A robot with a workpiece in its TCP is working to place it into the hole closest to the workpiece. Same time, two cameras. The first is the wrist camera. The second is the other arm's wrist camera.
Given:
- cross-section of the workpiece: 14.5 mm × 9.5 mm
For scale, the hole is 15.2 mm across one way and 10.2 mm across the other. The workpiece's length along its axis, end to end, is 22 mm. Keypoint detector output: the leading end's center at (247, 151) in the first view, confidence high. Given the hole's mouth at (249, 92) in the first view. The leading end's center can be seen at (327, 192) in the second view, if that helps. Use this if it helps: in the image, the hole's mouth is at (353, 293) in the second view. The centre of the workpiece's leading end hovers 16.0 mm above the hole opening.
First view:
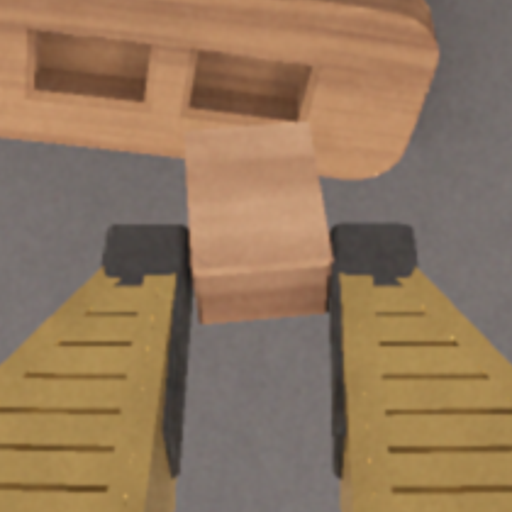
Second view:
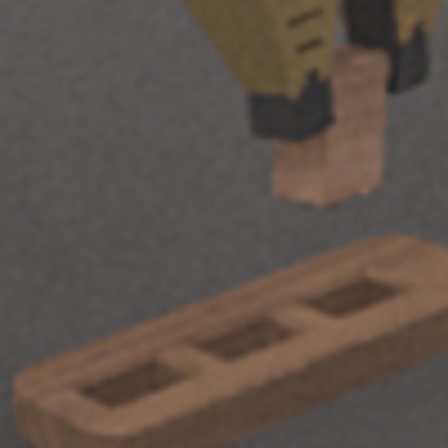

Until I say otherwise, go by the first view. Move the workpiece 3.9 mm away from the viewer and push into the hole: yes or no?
No. Tilt the workpiece's tail end 6° to the left, pivoting on its leading end. Twist it 11° clockwise, as seen from its tail end. Then make that move, and push it straight in.
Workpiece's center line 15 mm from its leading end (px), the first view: (258, 248)
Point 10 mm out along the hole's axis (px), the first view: (247, 142)
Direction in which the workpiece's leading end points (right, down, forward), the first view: [-0.11, -0.81, 0.58]
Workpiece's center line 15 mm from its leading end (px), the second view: (331, 97)
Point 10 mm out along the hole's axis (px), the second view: (349, 233)
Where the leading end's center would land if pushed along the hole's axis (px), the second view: (332, 288)
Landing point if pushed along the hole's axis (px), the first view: (249, 68)
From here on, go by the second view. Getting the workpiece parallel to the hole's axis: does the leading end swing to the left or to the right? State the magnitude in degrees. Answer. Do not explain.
Right, 5°
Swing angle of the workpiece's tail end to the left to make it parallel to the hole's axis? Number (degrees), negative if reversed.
5
